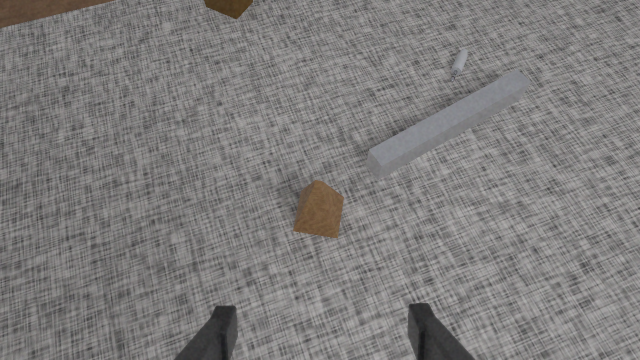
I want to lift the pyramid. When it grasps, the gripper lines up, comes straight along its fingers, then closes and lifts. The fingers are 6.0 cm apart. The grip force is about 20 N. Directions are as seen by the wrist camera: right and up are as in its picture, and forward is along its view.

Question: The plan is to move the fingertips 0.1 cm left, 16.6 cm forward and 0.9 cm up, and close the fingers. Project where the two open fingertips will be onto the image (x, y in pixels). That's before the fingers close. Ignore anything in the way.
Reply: [280, 233] and [358, 232]

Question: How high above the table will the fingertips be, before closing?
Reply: 0.9 cm

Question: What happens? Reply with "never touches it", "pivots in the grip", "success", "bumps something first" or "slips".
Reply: slips
